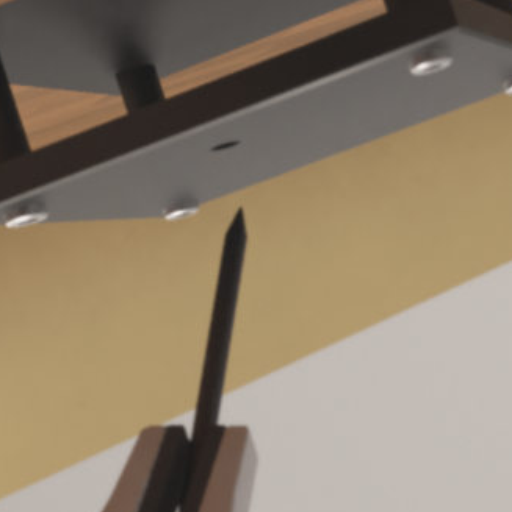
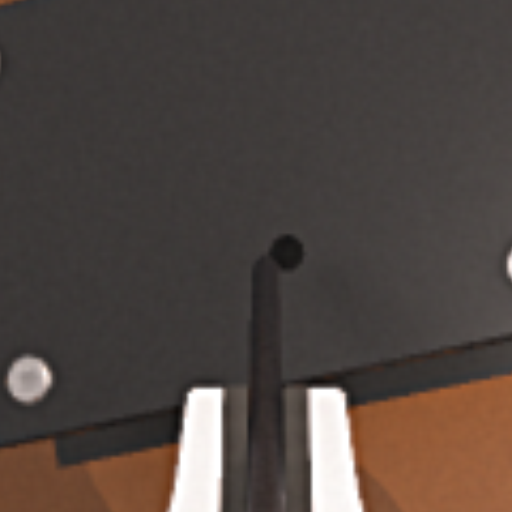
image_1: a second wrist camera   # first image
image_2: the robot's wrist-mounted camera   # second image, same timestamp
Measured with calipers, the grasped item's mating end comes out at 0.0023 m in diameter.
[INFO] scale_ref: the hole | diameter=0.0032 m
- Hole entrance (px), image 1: (225,145)
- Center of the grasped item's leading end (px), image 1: (240,207)
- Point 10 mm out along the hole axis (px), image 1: (255,235)
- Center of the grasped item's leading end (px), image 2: (265,254)
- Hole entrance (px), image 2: (286,253)
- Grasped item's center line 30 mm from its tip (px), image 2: (265,436)
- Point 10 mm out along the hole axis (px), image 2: (249,244)
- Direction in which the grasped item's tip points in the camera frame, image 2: [0.00, -0.35, 0.94]
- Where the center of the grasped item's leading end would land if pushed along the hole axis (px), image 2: (290,260)
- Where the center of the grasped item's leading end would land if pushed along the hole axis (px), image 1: (220,146)

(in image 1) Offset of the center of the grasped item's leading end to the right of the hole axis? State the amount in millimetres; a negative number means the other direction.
0

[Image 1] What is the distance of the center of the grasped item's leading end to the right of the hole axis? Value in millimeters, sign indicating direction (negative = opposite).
0

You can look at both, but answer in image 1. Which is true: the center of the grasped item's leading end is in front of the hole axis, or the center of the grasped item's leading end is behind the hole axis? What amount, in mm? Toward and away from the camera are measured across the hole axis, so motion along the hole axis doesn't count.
In front, 1 mm

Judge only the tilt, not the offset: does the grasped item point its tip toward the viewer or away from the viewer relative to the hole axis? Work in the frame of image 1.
Away

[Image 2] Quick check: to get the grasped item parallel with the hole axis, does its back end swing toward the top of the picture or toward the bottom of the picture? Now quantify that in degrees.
Up, 22°

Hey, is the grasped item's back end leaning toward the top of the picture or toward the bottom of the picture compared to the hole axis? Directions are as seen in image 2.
Down

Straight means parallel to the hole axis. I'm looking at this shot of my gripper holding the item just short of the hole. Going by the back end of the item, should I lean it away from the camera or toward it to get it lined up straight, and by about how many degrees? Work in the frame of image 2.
Away from the camera, 24°

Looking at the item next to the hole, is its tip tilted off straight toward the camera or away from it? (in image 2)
Its tip is tilted off away from the camera.
